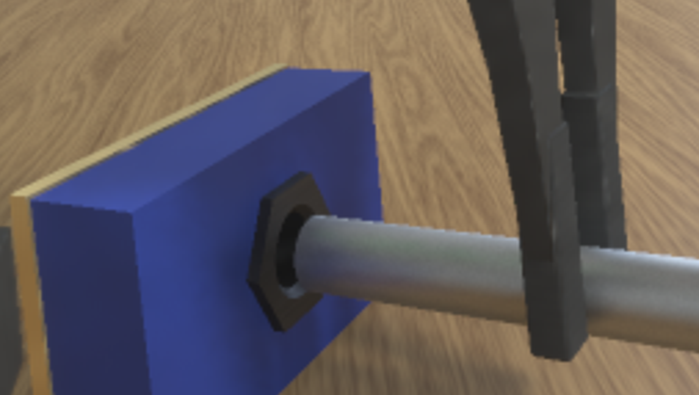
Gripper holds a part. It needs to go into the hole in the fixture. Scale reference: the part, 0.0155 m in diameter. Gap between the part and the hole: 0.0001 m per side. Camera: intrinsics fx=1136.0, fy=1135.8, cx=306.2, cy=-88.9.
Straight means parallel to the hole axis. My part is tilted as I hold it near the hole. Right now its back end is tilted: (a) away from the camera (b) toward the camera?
b
